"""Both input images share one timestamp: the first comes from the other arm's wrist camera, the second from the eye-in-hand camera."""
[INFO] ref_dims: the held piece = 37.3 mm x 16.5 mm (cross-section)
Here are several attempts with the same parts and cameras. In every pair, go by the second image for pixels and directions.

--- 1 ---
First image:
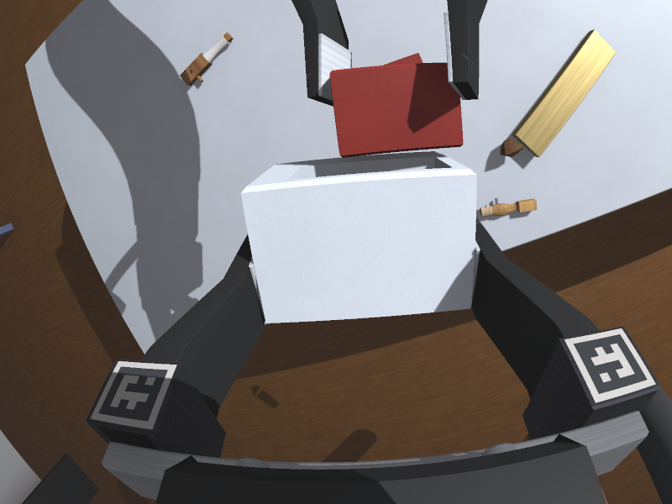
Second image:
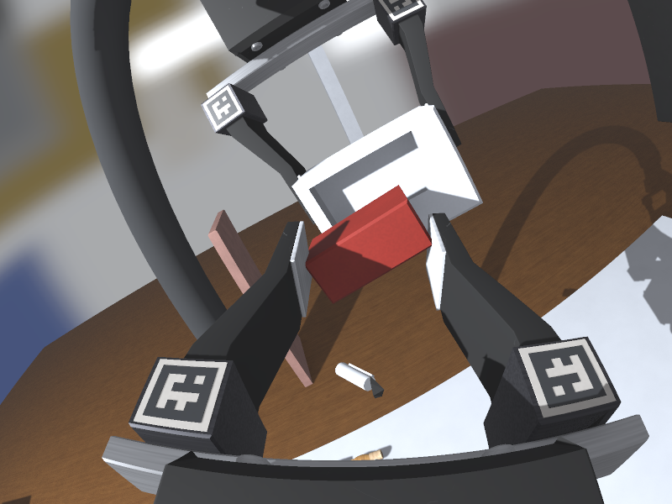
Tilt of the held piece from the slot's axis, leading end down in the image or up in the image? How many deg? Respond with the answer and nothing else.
down, 1°

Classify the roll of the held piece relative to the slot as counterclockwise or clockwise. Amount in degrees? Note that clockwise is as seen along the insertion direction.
counterclockwise, 3°

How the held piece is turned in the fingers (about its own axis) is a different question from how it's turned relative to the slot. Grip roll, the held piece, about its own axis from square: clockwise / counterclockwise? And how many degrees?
counterclockwise, 30°

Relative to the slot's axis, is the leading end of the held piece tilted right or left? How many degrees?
left, 1°

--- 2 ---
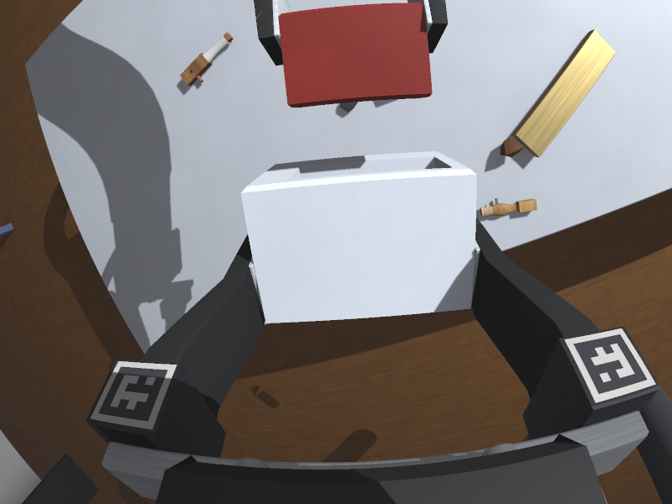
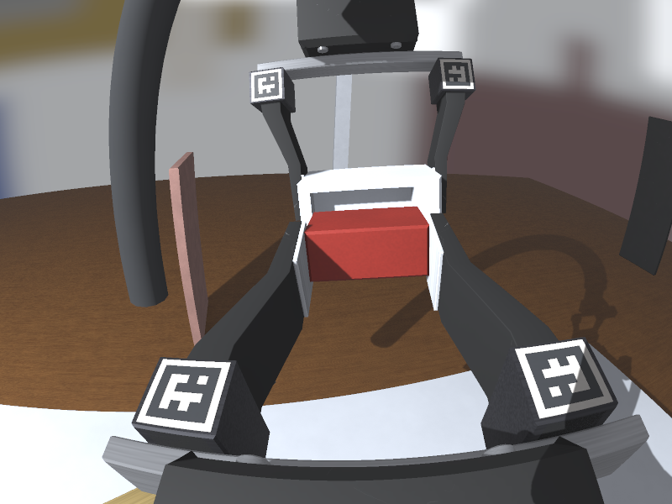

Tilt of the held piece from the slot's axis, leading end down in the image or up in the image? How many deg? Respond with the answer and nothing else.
0°

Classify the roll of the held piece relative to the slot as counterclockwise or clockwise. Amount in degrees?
0°

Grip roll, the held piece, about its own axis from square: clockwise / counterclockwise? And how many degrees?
0°

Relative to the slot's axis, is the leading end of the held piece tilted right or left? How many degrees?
0°

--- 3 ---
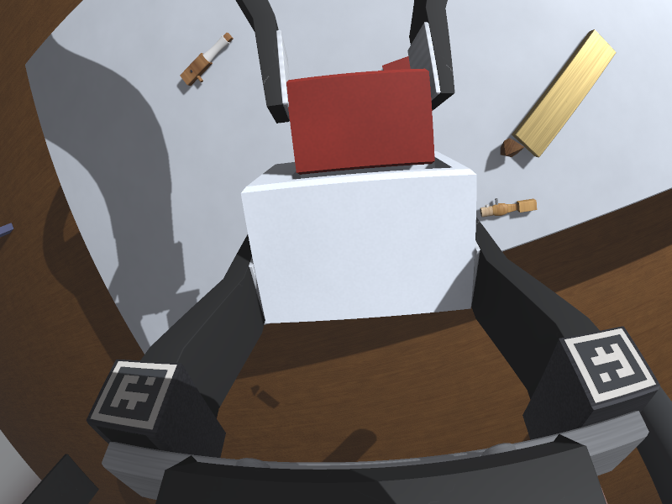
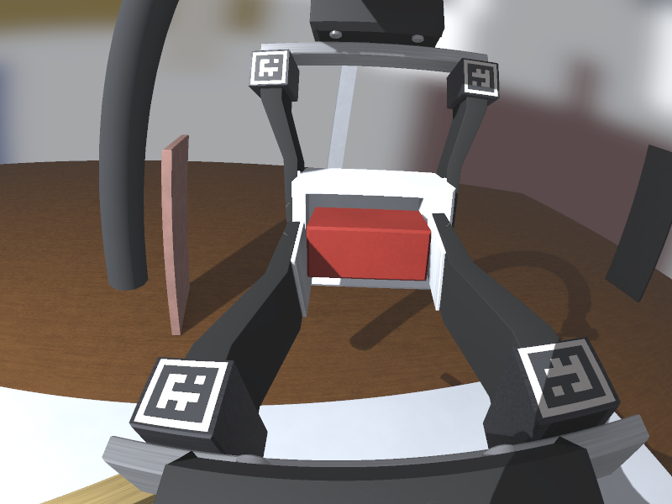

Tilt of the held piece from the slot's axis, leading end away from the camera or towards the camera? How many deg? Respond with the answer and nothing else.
0°

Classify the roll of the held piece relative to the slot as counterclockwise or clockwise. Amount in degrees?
0°

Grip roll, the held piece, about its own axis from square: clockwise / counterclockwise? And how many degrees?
clockwise, 6°

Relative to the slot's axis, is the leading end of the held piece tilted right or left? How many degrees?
0°

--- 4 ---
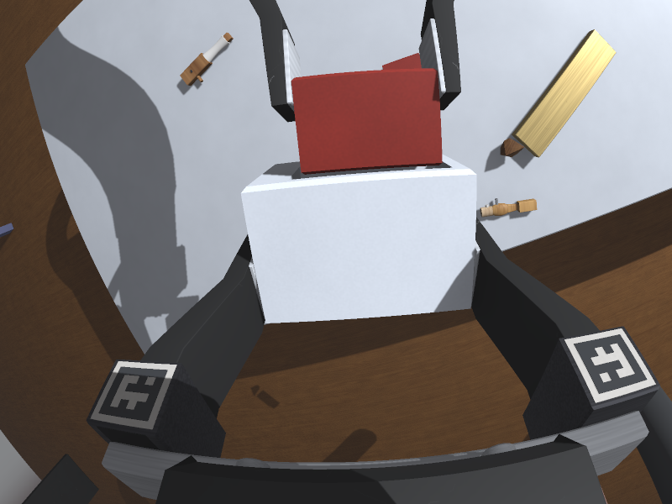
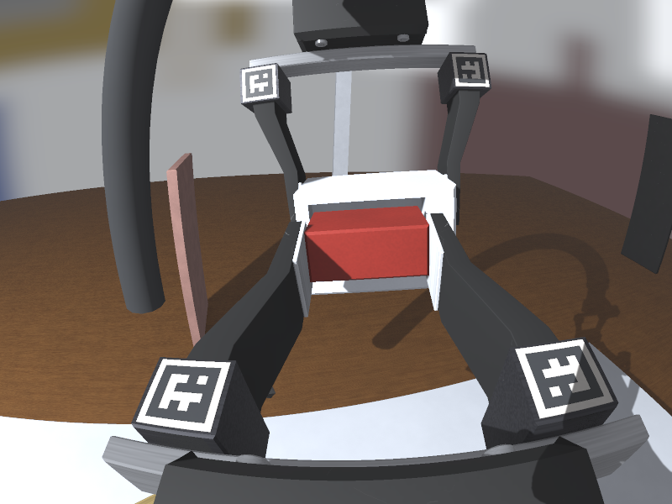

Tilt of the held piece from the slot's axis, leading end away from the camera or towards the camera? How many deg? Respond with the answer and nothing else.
0°

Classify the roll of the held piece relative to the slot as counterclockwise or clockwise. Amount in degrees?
0°

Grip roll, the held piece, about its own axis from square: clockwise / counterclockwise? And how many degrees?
0°

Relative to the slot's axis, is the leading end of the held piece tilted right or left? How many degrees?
0°
